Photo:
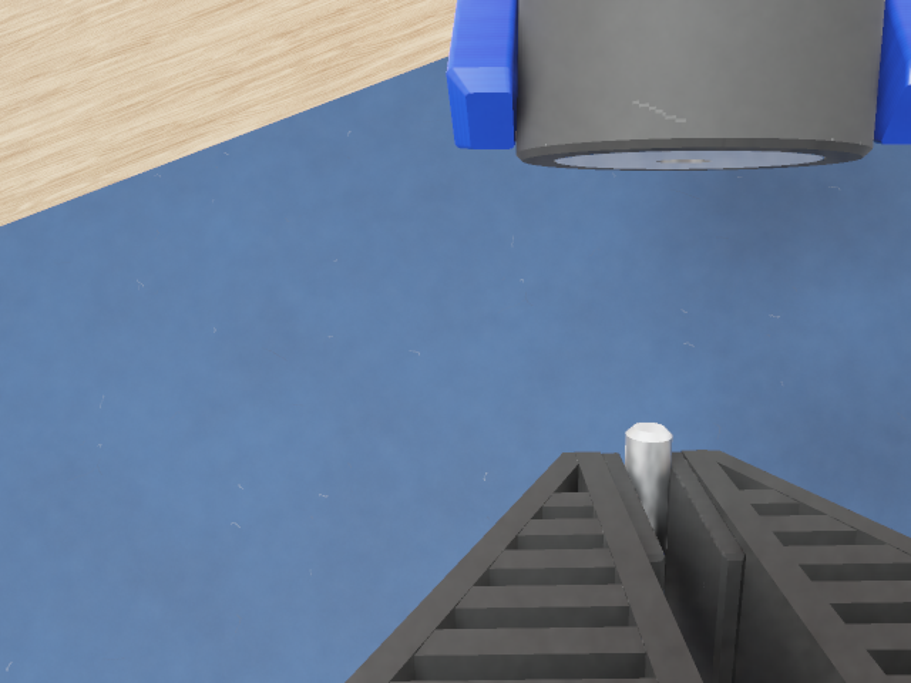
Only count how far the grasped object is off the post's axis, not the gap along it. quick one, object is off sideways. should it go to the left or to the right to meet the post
to the left
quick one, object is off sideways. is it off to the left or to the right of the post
to the right
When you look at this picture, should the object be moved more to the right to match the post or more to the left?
left
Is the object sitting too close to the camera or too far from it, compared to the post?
Too far
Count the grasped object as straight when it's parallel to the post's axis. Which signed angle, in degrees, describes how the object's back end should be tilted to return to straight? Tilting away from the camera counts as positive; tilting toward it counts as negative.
-5°
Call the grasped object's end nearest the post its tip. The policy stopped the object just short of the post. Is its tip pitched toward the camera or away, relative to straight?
Its tip is pitched toward the camera.
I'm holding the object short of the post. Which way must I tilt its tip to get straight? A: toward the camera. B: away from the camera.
B
